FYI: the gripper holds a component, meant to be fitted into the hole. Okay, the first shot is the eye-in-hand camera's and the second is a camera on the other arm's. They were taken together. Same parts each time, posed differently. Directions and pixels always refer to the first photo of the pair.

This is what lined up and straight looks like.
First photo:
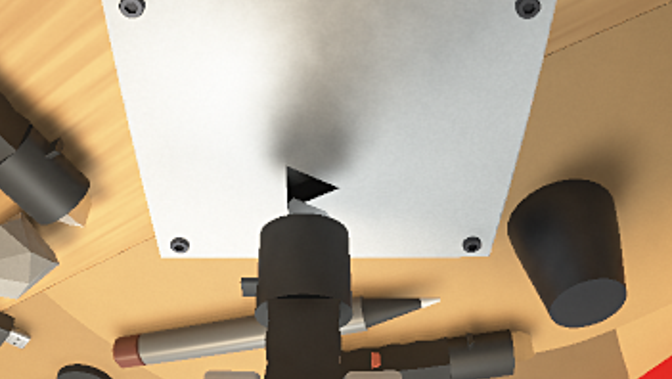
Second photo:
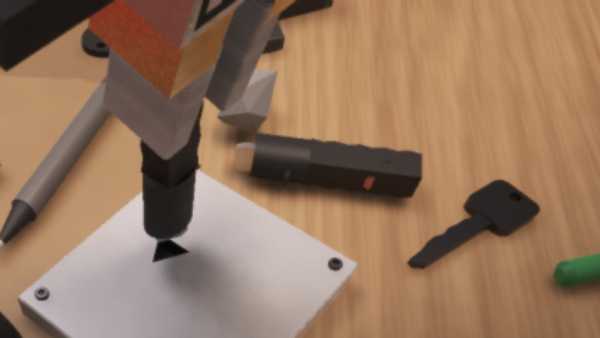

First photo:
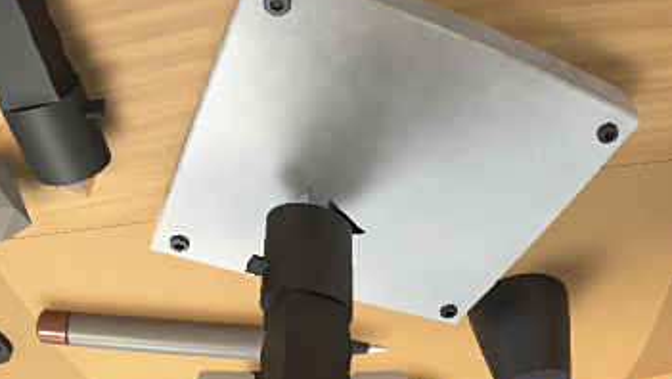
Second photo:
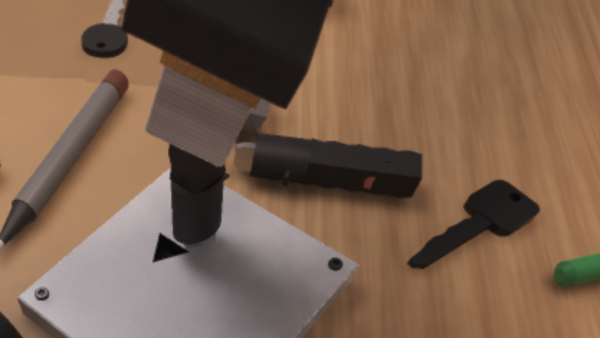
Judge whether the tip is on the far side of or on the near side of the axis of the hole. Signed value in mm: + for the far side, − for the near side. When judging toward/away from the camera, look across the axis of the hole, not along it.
-8.3
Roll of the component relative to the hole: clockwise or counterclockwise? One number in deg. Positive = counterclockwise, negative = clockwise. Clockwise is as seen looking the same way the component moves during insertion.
-5
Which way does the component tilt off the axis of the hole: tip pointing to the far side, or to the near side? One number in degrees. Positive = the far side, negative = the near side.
-4
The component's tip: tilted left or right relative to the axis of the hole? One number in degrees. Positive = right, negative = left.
+1
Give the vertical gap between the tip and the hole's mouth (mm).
1.1 mm

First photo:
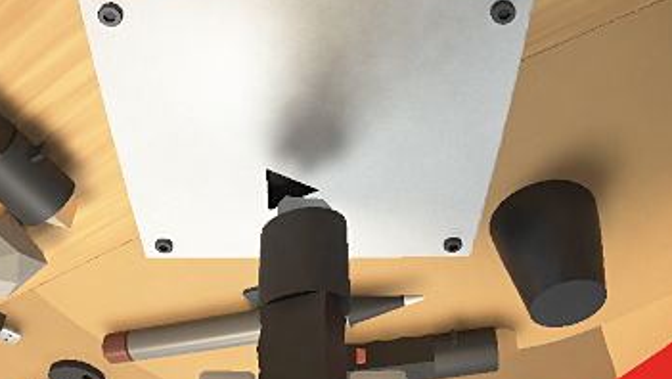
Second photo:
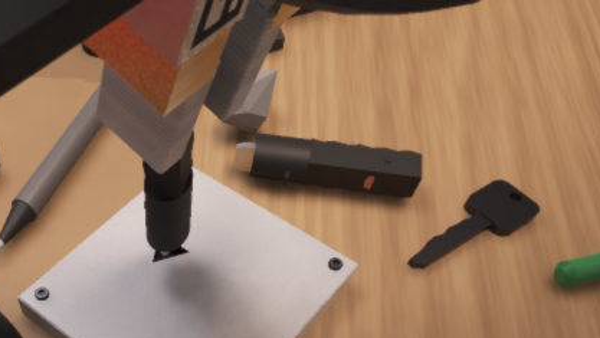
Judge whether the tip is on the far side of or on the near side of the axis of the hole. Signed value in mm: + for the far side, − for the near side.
-3.6
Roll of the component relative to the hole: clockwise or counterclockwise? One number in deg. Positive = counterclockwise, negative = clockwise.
+24
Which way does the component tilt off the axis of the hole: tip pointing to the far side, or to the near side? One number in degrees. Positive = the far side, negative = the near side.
-1
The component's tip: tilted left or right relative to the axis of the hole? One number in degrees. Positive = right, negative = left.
0
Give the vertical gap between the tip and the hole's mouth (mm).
7.5 mm
